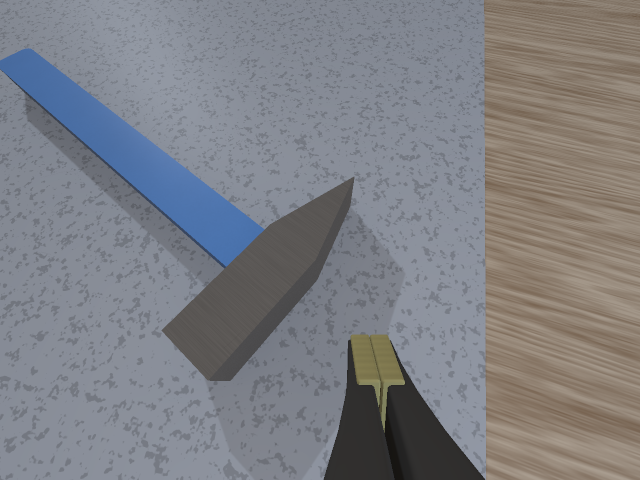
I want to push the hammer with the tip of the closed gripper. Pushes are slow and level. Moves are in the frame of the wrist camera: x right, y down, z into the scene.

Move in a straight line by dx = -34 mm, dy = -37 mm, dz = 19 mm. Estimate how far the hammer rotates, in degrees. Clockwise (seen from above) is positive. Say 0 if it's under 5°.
-13

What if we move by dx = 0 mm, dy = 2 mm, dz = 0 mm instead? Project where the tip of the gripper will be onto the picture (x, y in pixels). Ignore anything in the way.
(368, 366)

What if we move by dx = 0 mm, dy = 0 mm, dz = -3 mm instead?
(369, 362)

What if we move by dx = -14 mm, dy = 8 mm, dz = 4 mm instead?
(327, 376)

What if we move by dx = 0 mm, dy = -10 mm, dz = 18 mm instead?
(360, 317)
